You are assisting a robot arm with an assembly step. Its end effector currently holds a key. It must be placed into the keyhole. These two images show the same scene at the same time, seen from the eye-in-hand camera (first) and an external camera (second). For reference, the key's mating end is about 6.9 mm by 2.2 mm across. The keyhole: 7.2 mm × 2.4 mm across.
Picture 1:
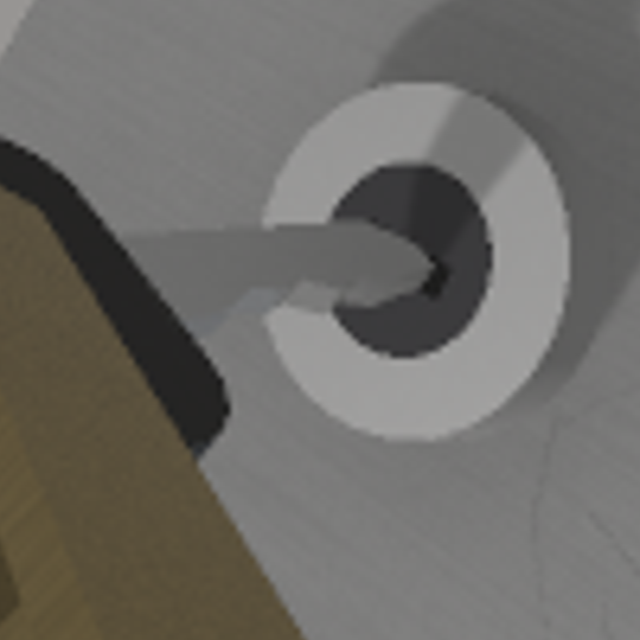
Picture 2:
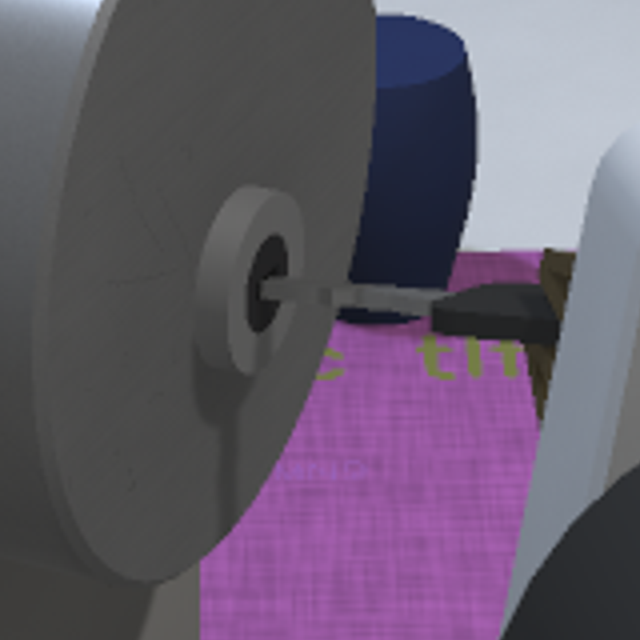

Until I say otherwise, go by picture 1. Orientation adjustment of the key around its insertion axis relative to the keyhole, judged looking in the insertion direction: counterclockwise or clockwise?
counterclockwise
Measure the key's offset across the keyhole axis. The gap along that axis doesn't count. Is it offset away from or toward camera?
Toward
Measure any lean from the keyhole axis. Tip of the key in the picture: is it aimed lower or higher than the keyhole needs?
higher
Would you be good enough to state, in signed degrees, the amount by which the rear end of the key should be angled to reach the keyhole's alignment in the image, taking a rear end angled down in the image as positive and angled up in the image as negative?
-7°
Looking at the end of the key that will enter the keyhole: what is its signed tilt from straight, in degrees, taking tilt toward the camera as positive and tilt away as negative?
2°
